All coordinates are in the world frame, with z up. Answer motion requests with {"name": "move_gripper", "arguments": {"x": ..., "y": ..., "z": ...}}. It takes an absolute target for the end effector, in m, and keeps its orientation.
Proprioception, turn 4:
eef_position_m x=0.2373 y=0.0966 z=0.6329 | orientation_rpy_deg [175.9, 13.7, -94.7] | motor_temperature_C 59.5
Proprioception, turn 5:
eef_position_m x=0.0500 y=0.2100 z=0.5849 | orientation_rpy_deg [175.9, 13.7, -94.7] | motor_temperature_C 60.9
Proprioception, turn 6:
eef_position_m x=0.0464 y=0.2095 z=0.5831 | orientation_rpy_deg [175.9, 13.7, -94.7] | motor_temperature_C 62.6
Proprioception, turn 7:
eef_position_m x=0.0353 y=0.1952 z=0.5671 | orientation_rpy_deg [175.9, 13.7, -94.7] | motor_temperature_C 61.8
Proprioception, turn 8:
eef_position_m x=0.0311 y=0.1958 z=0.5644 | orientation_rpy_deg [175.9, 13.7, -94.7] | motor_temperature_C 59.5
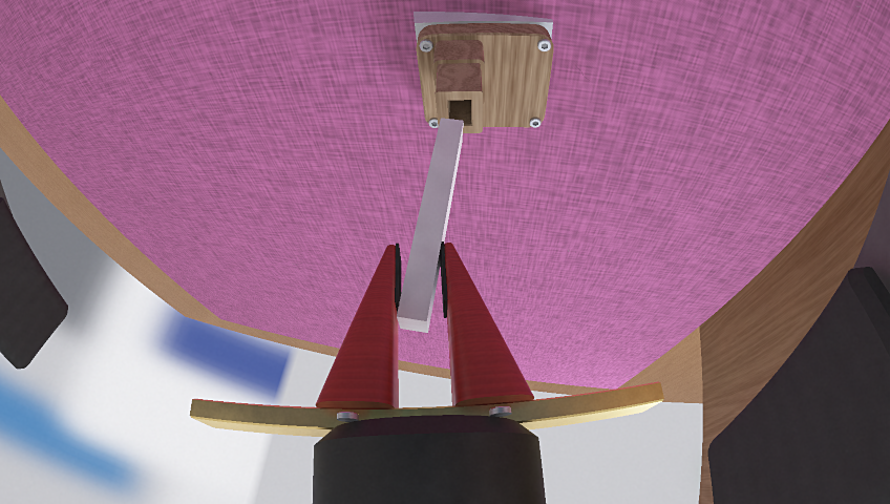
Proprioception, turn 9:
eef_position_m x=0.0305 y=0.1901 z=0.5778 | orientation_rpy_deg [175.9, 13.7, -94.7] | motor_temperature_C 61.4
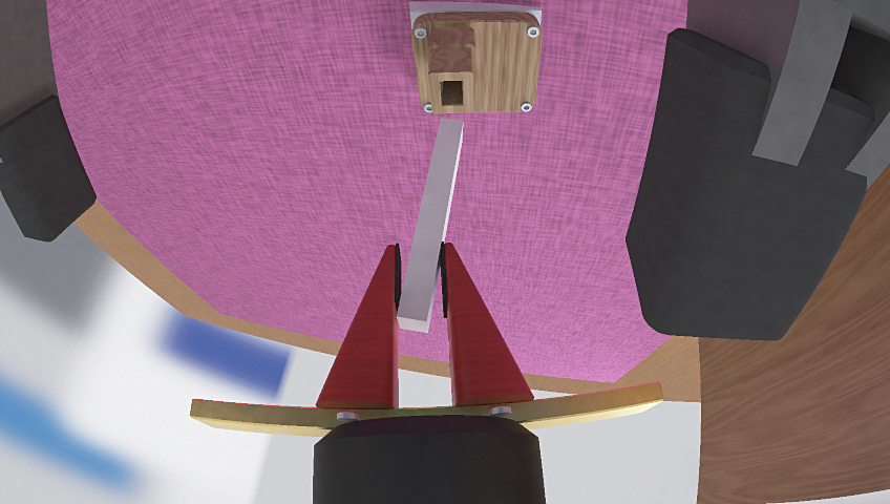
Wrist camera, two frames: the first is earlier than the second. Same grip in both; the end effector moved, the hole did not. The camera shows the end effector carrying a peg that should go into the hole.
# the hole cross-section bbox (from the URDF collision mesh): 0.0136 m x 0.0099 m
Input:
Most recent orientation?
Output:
[175.9, 13.7, -94.7]
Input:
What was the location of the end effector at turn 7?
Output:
x=0.0353 y=0.1952 z=0.5671
